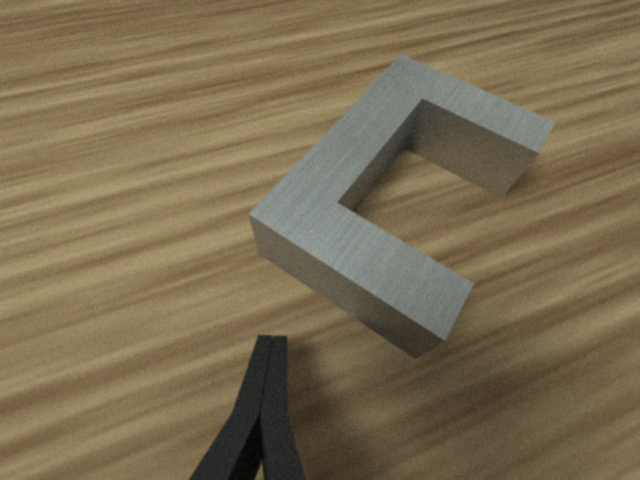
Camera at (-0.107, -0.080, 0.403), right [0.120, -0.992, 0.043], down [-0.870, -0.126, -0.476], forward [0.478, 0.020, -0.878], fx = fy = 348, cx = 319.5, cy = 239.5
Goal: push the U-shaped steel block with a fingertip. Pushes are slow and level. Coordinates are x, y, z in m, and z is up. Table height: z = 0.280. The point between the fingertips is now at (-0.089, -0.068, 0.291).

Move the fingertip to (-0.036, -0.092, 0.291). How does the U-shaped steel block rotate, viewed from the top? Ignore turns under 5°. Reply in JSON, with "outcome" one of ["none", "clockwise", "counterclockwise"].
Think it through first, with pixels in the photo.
The push goes from (273, 359) to (360, 222).
In the photo, it goes mostly up.
The center of mass is at (390, 178). Projected to the push's height, it's at (389, 182).
The push's line passes through the center of mass.
Pushing up, through the center of mass, slides it with almost no turn.
Answer: {"outcome": "none"}
